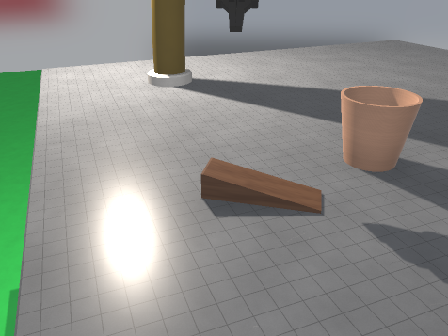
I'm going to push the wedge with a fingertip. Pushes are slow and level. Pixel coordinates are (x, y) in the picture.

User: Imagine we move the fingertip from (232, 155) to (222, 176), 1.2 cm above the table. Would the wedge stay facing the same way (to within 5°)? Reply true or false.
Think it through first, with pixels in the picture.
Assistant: In the picture, it goes mostly down.
The center of mass is at (246, 185).
The push's line passes left of the center of mass.
Pushing down, left of the center of mass, turns it counterclockwise.
Answer: false
